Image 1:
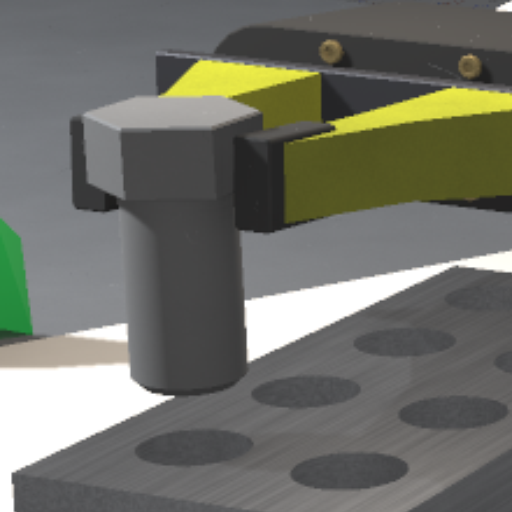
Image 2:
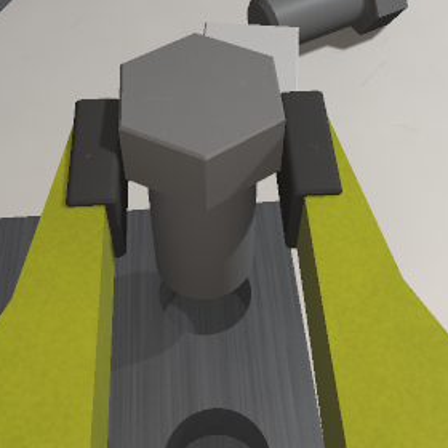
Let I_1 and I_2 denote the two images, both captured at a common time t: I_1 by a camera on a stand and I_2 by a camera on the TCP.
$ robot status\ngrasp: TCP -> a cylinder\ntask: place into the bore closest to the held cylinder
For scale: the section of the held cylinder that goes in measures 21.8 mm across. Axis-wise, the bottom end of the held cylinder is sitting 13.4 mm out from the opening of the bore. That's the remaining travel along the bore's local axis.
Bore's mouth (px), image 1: [194, 447]
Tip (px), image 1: [190, 381]
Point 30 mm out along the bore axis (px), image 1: [185, 299]
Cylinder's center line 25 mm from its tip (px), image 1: [182, 257]
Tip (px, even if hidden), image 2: [204, 261]
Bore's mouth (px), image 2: [205, 292]
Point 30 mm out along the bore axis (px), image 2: [203, 217]
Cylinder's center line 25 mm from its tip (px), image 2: [202, 191]
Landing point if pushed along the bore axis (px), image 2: [205, 292]
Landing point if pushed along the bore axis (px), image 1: [194, 447]
